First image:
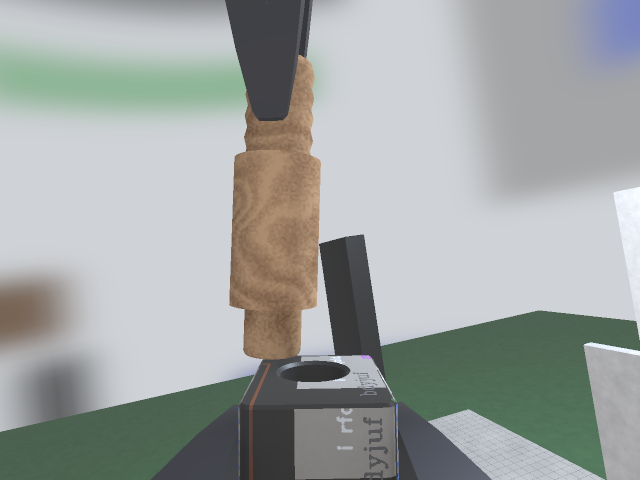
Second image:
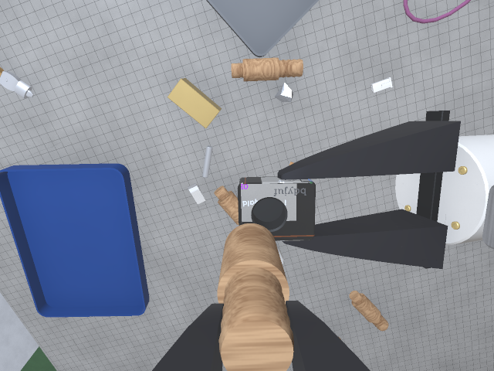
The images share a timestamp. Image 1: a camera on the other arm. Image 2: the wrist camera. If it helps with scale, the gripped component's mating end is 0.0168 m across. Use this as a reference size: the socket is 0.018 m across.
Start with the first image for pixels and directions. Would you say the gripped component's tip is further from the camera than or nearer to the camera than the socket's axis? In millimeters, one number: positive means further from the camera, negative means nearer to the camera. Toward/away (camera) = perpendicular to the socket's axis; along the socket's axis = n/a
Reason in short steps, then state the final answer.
The first image: tip at (272, 352), socket at (313, 370)
The second image: tip at (249, 238), socket at (269, 214)
Let g be the gap along the axis, d the offset away from the first image's camera, and s the offset to the right in the first image
s ≈ -11.5 mm
In the first image it looks 5.4 mm out along the axis: 0.96 g + 0.27 d + 0.01 s = 5.4
In the second image it looks -13.2 mm across the axis (right is positive): -0.99 d + 0.14 s = -13.2
Solving: g = 2.5 mm, d = 11.7 mm
Answer: +11.7
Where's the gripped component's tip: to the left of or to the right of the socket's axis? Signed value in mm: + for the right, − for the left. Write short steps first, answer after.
Tip at (272, 352), socket at (313, 370)
Gap along the axis ≈ 2.4 mm
Pushed straight in, it lands at (272, 360)
Its miss has a component of 41.0 px to the left
Scale that way ≈ 3.56 px/mm
Offset = 41.0 / 3.56 = 11.5 mm
Answer: -11.5
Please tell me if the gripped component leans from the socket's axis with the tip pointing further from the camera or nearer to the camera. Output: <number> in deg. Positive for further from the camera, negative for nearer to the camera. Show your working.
If it were straight, the gripped component would be seen about 77° from end-on
It's seen about 76° from end-on
Its tail end leans 77 - 76 = 1° nearer to the camera, so its tip points further from the camera
Answer: +1
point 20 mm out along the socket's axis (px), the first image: (312, 295)
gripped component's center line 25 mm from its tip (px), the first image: (274, 267)
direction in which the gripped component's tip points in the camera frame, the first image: [-0.03, 1.00, -0.03]
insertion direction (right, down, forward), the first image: [0.01, 1.00, -0.05]
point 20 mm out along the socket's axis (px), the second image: (272, 227)
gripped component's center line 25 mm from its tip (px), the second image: (251, 257)
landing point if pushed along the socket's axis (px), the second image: (249, 236)
